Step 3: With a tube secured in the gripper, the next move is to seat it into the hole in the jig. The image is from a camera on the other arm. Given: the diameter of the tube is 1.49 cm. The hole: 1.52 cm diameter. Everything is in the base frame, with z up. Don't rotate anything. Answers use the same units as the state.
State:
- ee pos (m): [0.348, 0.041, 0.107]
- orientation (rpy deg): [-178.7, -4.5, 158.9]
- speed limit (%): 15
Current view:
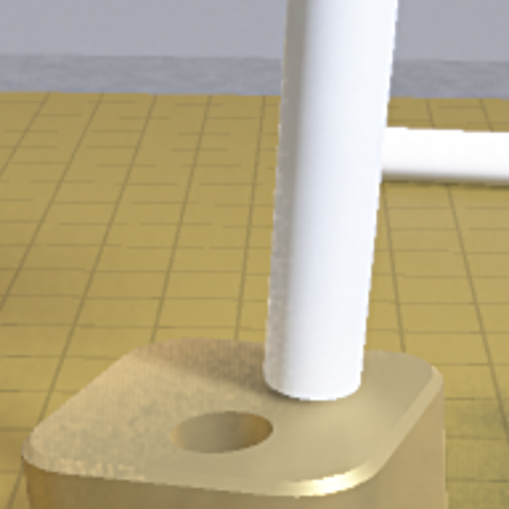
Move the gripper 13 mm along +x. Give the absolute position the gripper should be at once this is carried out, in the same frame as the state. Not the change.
[0.361, 0.041, 0.107]
